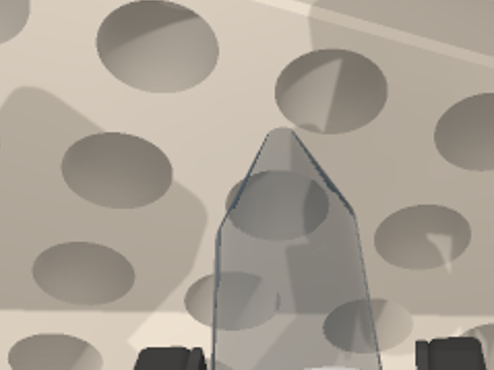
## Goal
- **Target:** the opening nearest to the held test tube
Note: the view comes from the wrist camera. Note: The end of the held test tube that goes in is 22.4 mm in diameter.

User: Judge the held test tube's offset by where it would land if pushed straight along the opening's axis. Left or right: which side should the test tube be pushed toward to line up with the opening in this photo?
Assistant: right

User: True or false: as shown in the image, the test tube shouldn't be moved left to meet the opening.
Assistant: True

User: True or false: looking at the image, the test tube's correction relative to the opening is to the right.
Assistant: True

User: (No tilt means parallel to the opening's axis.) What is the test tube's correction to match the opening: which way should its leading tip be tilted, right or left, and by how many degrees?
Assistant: Right, 8 degrees

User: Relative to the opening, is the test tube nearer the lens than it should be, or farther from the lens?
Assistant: Nearer
